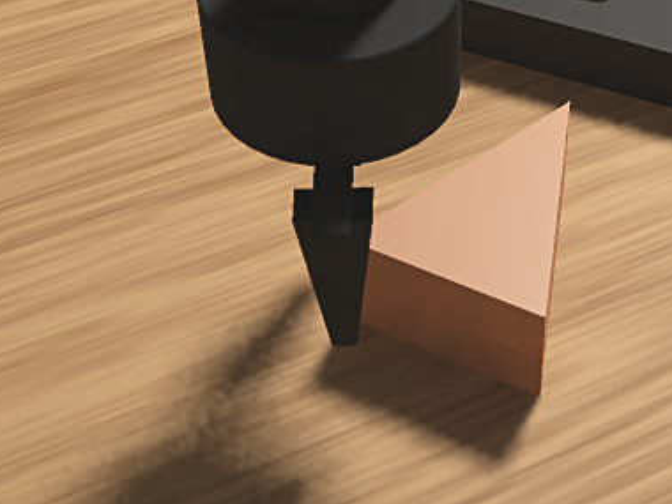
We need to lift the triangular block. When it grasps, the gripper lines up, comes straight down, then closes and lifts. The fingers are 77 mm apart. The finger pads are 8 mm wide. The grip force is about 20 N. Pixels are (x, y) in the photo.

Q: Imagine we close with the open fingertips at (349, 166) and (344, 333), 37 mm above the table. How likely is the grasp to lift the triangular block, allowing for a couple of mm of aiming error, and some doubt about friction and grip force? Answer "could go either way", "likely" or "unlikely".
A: could go either way
